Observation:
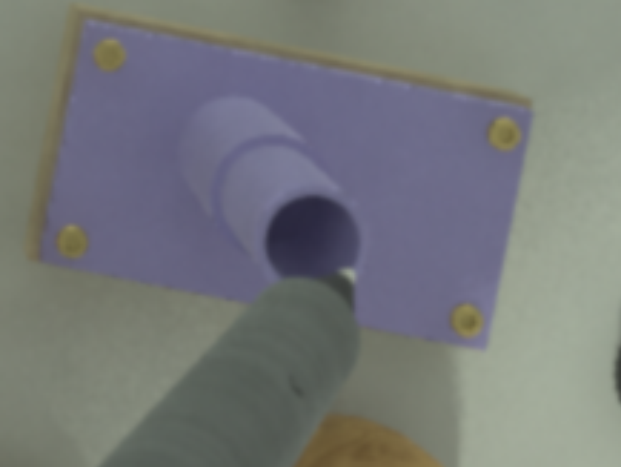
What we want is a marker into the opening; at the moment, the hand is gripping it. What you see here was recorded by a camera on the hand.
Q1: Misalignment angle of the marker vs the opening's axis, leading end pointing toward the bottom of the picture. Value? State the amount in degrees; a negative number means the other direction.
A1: 1
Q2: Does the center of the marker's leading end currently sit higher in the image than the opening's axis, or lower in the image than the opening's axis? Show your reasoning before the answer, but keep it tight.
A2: Leading end at (350, 274), opening at (312, 242)
Gap along the axis ≈ 22.7 mm
Pushed straight in, it lands at (312, 232)
Its miss has a component of 10.1 px toward the top of the picture
Scale that way ≈ 6.44 px/mm
Offset = 10.1 / 6.44 = 1.6 mm
=> higher
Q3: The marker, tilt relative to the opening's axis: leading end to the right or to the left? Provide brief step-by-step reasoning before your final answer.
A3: Leading end at (350, 274)
50 mm back along its center line: (265, 384)
If it were straight, that would be at (468, 405)
The difference has a component of 191.9 px to the left
At about 9.09 px/mm, that's 191.9 / 9.09 = 21.1 mm
Its rear end leans asin(21.1 / 50) = 25° that way, so its leading end points to the right
=> right
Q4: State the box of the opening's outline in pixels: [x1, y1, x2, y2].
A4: [265, 194, 360, 290]
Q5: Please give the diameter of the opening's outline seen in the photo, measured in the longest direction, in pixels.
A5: 96 px
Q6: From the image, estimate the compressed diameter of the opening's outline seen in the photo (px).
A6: 95 px
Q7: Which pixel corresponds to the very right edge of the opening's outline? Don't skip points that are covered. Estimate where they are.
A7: (360, 242)
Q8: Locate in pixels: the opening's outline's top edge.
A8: (312, 194)
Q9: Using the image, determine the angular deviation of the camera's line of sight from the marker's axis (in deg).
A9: 18°
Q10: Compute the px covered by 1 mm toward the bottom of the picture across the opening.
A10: 6.4
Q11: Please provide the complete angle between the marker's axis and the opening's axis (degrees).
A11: 25°
